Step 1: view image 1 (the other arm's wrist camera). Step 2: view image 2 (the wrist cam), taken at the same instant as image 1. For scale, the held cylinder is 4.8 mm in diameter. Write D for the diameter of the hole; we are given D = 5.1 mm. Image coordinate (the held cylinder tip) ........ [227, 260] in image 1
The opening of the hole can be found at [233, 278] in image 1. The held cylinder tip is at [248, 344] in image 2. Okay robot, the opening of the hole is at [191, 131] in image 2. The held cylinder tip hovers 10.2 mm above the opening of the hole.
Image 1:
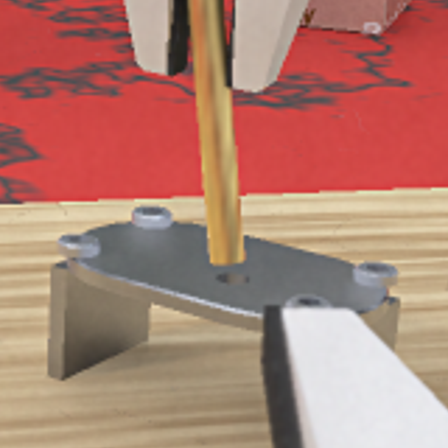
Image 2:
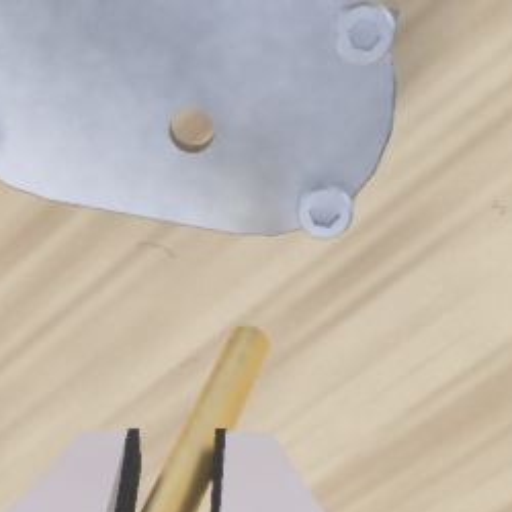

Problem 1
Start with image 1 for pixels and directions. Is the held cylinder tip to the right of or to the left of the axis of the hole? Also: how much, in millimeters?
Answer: left, 1.1 mm
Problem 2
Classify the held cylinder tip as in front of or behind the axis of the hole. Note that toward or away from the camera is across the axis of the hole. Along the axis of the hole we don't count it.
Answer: in front
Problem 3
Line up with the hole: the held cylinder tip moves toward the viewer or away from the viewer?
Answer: away
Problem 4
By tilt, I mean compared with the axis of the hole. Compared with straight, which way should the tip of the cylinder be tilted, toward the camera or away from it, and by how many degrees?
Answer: Away from the camera, 3.8°
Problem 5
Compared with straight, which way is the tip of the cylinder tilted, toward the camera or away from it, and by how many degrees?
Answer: Toward the camera, 3.8°
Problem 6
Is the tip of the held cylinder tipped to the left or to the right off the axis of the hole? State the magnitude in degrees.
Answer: right, 8.8 degrees
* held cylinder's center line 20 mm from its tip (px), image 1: [215, 114]
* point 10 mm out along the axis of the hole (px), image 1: [238, 214]
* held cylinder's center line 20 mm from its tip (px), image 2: [205, 435]
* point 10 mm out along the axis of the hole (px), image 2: [183, 163]
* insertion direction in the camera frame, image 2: [0.04, -0.57, 0.82]
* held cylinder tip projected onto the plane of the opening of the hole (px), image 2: [252, 304]
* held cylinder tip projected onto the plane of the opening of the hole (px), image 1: [222, 330]
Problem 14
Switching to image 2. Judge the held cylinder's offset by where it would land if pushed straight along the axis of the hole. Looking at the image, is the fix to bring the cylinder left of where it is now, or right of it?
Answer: The fix is to bring it left.
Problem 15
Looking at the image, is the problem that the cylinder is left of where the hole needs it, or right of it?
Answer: It's right of it.
